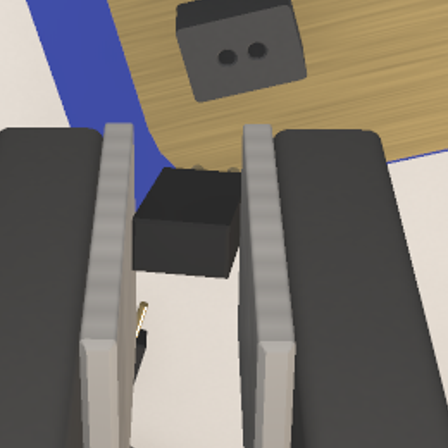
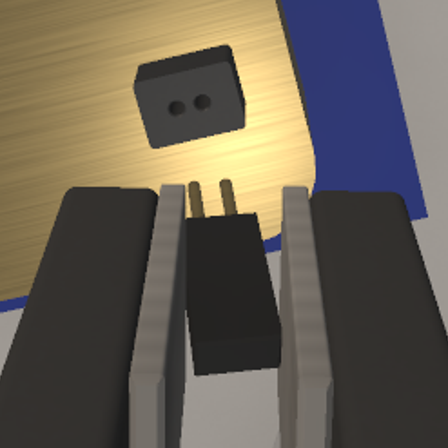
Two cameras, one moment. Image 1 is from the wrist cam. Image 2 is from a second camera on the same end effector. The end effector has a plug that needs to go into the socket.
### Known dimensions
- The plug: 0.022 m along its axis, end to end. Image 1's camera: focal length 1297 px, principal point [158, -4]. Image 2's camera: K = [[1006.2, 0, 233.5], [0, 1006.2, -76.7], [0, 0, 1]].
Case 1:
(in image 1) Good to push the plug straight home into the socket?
No. Swing the plug's tail end 8° right and 17° away from the camera, pivoting on its tip. Roll it 15° counterclockwise, as seen from its tail end. Move the plug 3.4 mm right and 0.6 mm towards the camera. Then slide it straight in.
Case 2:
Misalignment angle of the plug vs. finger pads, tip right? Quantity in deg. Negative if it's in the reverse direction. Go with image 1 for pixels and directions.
9
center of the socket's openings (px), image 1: [241, 54]
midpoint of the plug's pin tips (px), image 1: [215, 172]
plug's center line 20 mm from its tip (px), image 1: [183, 240]
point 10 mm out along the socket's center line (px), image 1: [245, 98]
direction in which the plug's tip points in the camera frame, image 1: [0.18, -0.15, 0.97]
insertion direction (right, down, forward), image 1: [0.02, -0.42, 0.91]
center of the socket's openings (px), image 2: [189, 105]
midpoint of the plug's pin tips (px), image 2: [209, 184]
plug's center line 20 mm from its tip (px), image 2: [235, 337]
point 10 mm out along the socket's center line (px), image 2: [185, 138]
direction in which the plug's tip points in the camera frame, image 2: [-0.14, -0.49, 0.86]
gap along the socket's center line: 23.2 mm
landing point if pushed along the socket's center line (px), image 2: [215, 100]
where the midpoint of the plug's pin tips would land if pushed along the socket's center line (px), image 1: [212, 61]
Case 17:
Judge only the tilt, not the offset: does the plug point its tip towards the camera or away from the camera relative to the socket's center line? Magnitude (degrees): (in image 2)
towards, 16°
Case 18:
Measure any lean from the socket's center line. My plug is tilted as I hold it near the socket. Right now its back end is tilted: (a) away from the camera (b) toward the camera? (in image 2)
a
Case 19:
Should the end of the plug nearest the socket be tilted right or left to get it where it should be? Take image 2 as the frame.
right
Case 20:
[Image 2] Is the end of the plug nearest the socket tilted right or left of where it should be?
left
